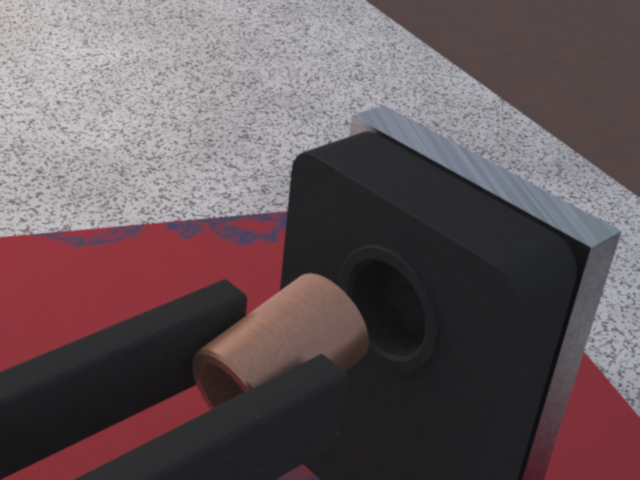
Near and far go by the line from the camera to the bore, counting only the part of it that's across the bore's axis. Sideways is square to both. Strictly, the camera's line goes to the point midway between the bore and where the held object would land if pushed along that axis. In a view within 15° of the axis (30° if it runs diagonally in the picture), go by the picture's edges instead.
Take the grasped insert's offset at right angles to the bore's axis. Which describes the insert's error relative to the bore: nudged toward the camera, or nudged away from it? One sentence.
It's nudged toward the camera.

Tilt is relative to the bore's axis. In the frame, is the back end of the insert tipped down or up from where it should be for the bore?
down

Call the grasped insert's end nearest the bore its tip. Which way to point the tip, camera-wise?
Away from the camera.

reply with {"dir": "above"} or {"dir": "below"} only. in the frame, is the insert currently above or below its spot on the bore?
{"dir": "above"}

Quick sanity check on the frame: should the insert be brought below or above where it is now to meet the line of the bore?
Below
